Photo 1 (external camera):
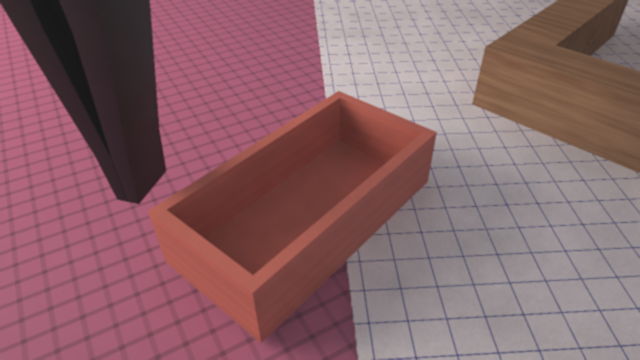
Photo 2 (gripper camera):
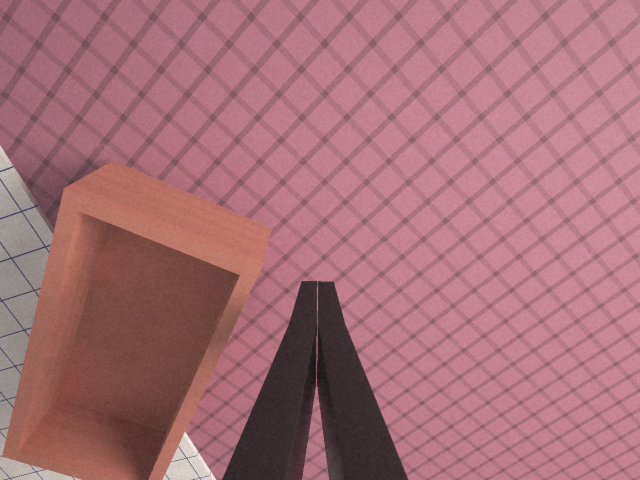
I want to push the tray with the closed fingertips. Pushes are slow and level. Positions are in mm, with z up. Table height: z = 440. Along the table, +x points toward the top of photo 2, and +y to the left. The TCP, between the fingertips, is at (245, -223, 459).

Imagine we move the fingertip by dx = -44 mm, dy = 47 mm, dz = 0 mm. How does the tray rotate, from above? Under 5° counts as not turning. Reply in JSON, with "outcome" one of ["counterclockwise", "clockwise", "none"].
{"outcome": "clockwise"}
